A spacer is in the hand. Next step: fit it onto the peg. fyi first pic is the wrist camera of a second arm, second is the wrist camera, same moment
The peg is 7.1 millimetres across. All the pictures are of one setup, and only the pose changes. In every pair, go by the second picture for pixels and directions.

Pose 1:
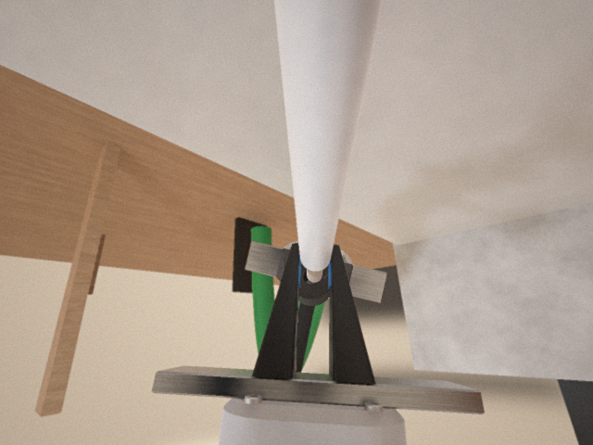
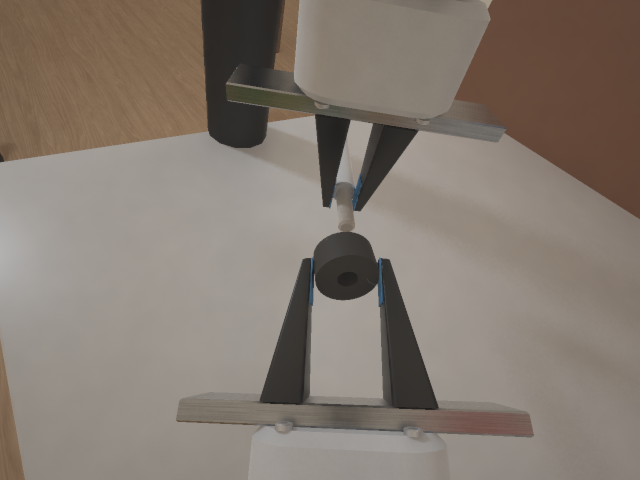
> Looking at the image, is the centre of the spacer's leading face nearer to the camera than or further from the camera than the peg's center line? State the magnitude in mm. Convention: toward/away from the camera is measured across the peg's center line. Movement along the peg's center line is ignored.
Further, 2.2 mm

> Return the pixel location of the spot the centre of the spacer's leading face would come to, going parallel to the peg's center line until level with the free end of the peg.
[341, 232]

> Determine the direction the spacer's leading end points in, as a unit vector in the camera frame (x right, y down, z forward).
[-0.08, -0.63, 0.77]

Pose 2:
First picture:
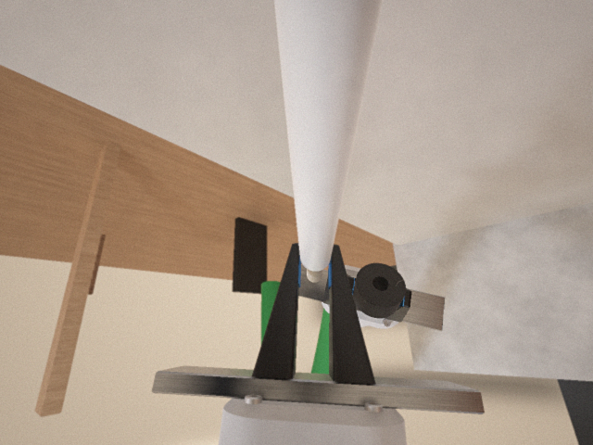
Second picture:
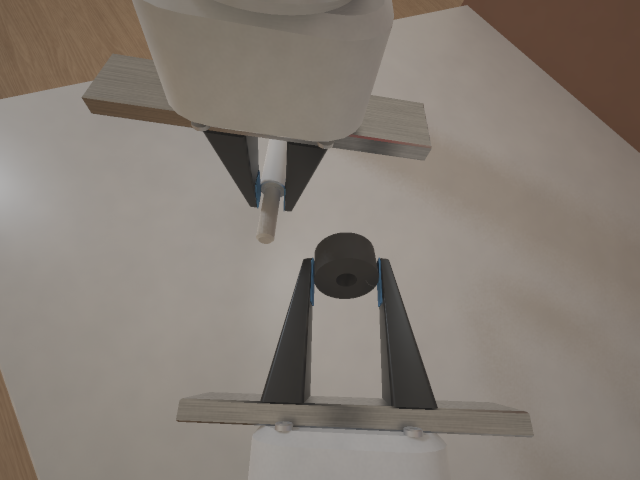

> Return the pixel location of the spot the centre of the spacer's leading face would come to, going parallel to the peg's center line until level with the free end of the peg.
[344, 246]

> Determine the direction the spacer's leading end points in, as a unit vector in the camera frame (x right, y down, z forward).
[0.00, -0.69, 0.72]

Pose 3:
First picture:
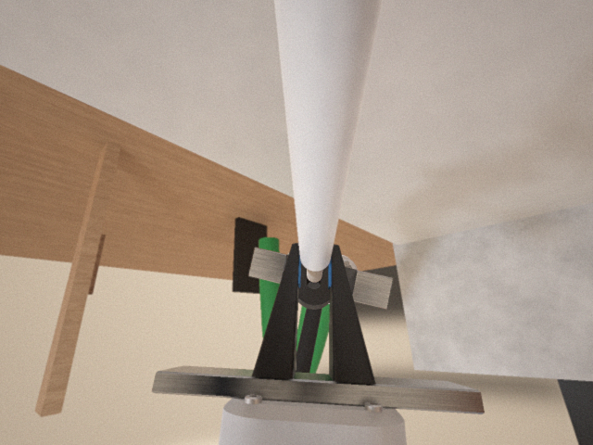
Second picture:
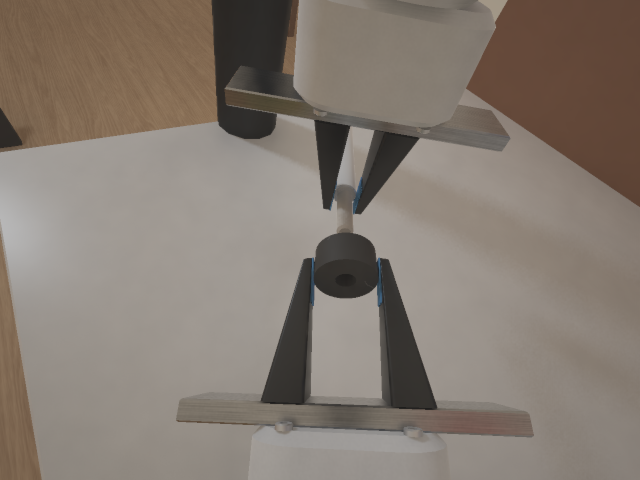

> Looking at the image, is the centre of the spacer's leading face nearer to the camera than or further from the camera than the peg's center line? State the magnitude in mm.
0.0 mm

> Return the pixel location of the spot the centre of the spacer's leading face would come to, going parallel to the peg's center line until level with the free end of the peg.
[345, 232]

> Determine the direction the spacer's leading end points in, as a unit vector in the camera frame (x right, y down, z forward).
[0.05, -0.71, 0.70]

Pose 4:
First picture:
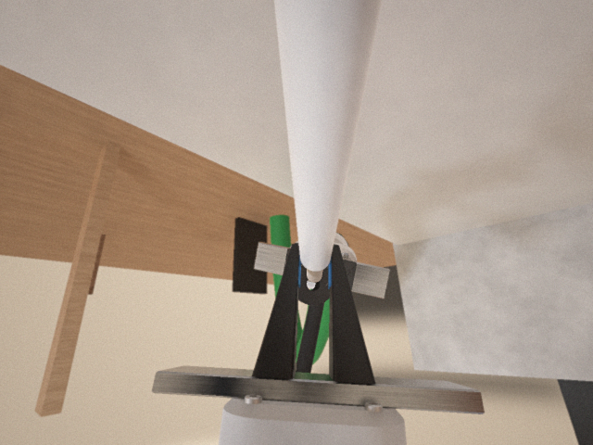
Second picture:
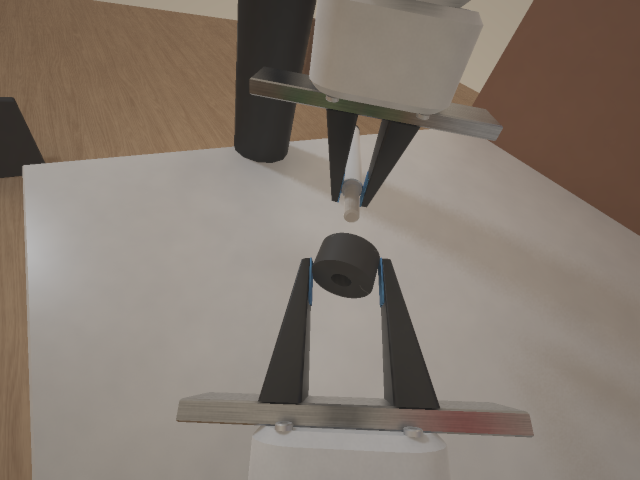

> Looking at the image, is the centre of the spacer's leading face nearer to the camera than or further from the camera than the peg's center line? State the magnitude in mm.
Further, 1.6 mm

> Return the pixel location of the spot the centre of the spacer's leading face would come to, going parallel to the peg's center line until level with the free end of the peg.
[350, 220]

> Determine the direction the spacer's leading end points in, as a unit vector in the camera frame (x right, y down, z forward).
[0.31, -0.73, 0.61]
